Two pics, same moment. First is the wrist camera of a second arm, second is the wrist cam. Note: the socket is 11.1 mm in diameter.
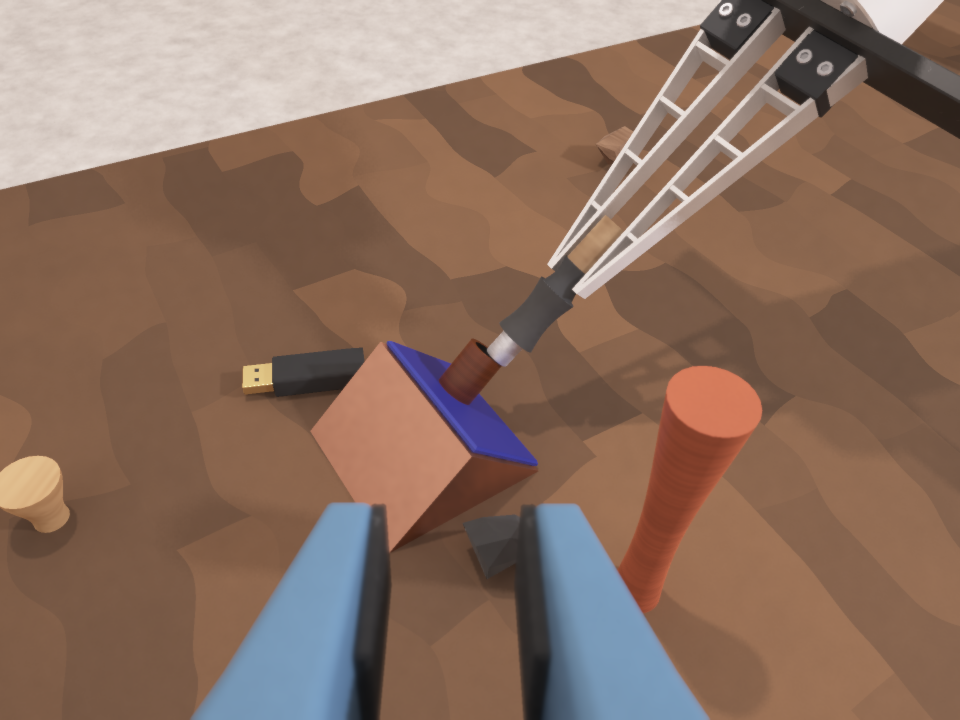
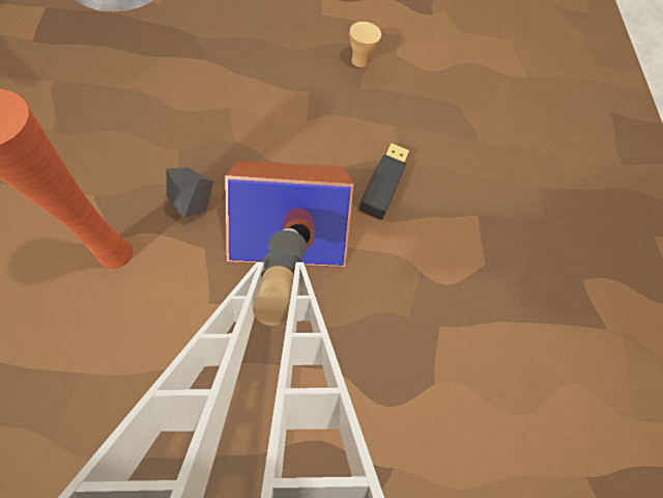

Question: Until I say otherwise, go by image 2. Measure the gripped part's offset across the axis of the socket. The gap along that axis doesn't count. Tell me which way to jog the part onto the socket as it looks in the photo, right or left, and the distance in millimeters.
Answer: Right, 4.0 millimeters
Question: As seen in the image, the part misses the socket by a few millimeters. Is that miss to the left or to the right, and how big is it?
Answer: To the left, 4.0 mm
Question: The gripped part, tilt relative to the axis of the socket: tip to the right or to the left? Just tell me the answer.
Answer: Right
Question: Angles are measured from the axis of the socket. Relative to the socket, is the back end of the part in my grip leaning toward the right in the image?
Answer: No
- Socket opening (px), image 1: (487, 351)
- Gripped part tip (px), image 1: (496, 357)
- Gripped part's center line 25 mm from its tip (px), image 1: (541, 308)
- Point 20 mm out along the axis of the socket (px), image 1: (521, 310)
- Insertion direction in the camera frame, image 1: [-0.62, 0.75, 0.22]
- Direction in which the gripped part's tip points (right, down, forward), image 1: [-0.65, 0.72, 0.25]
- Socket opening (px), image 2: (298, 235)
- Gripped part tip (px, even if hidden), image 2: (289, 238)
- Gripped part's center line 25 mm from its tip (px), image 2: (284, 259)
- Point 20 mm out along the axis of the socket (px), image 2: (298, 251)
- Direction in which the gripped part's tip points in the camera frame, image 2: [-0.02, -0.36, 0.93]
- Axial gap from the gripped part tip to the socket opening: 0.0006 m
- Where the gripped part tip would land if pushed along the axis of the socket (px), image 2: (289, 237)
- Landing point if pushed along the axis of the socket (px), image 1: (495, 359)
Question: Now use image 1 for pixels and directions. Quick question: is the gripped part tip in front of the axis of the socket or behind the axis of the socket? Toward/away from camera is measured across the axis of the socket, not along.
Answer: In front
